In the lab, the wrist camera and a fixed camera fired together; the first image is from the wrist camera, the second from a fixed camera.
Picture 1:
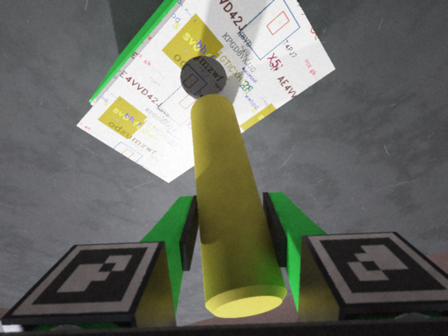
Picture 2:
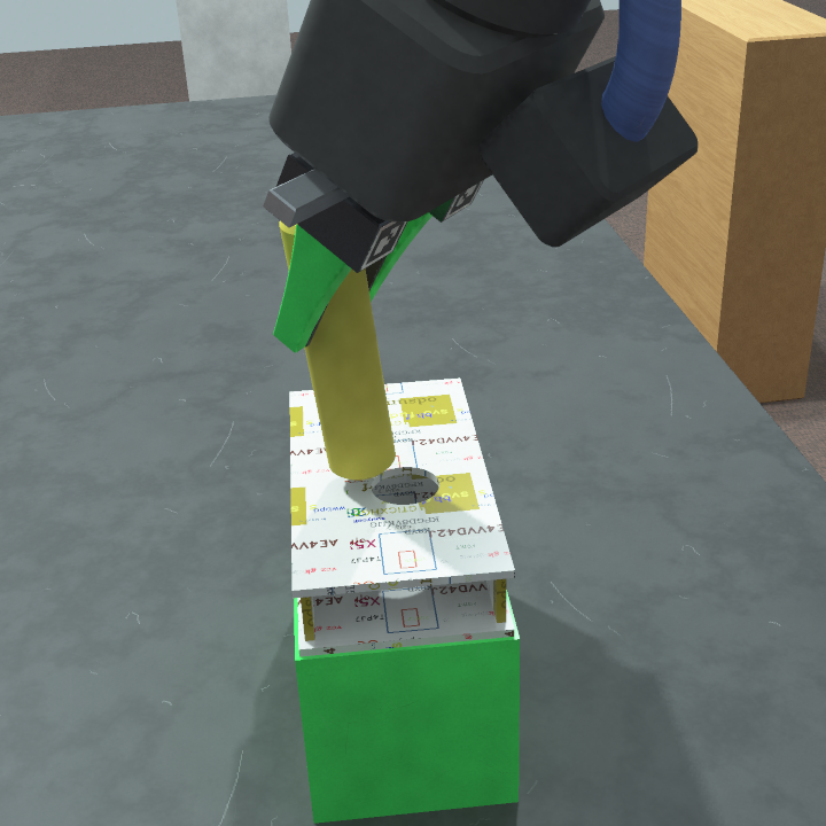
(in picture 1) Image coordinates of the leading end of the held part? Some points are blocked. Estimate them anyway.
[212, 111]
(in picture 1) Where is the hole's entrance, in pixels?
[203, 79]
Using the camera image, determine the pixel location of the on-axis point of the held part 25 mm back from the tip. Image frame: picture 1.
[218, 143]
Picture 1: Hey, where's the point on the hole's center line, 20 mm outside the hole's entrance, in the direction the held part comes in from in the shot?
[201, 101]
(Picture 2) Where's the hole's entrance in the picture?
[405, 485]
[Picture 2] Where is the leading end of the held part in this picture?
[362, 462]
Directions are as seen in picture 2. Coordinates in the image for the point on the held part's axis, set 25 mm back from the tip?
[351, 401]
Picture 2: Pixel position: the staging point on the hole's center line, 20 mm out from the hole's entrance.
[402, 433]
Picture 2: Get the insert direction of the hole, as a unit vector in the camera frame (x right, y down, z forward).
[0.04, 0.87, 0.49]
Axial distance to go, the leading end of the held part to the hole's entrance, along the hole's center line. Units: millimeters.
6.0 mm
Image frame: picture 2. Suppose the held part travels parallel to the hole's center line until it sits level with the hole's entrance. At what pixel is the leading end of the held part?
[363, 478]
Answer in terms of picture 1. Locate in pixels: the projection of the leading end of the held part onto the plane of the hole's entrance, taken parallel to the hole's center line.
[212, 105]
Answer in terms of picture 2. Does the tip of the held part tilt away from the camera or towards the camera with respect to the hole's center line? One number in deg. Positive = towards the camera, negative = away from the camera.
-5
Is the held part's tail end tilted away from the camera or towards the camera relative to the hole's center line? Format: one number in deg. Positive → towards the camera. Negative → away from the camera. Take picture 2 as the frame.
5
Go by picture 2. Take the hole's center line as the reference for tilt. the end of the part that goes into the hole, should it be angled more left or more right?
left
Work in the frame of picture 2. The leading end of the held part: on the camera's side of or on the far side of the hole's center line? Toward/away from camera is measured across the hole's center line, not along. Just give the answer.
Far side
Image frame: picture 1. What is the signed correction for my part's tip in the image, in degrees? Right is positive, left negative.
7°
